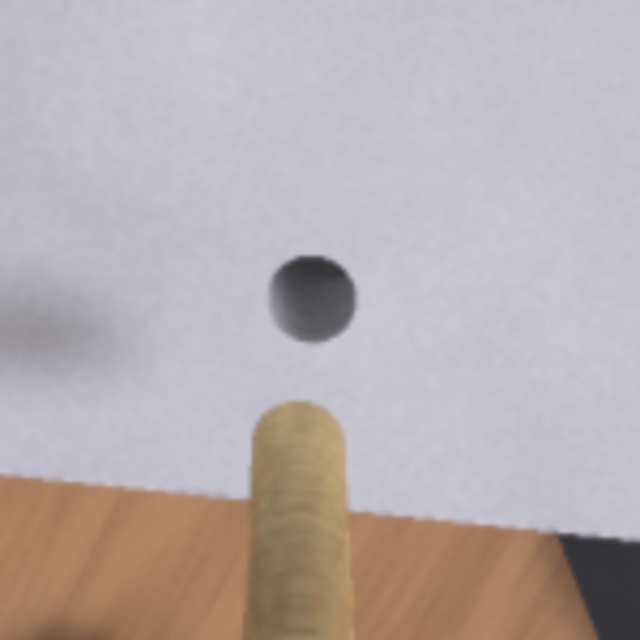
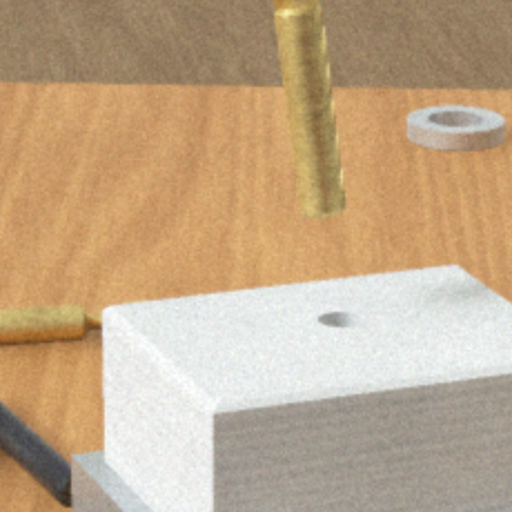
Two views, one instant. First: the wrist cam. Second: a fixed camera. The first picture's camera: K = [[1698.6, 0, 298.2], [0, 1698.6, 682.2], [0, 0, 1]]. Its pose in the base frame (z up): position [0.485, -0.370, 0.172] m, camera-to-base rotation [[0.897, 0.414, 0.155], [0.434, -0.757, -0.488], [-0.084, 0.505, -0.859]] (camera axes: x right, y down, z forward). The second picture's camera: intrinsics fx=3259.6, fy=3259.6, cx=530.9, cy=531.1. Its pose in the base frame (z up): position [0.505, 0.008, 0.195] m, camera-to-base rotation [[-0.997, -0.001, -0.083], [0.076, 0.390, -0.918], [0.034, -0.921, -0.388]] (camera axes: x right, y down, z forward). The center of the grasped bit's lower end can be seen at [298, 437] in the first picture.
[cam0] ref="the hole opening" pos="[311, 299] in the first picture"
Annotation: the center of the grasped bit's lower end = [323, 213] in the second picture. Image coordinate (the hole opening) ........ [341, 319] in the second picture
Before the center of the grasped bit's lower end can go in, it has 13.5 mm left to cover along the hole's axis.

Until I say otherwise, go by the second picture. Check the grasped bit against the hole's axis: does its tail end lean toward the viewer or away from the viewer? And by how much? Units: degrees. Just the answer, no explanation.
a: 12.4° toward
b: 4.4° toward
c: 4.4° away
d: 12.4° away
c

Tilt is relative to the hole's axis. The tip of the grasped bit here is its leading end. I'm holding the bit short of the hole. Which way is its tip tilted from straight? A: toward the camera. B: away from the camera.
A

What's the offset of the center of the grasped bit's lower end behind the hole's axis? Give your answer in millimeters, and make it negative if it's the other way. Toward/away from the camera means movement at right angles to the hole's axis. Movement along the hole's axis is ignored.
4.7

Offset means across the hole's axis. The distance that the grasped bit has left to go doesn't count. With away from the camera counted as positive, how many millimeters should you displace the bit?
-4.7 mm

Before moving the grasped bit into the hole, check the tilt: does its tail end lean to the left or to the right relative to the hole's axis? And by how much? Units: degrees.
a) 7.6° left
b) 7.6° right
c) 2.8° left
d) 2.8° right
a

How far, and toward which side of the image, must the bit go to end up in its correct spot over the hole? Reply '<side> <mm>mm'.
right 2.6mm
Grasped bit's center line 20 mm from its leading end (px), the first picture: [298, 606]
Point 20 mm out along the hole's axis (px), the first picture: [287, 397]
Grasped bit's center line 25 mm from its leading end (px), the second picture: [300, 29]
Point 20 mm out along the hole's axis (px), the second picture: [343, 177]
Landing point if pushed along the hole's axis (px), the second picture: [322, 308]
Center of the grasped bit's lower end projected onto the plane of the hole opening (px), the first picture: [313, 369]

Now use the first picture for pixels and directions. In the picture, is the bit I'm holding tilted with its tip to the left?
Yes

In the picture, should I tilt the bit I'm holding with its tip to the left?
No

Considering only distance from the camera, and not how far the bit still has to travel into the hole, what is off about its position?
It is too far from the camera

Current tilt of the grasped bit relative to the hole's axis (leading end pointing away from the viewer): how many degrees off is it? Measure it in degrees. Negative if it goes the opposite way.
-6.1
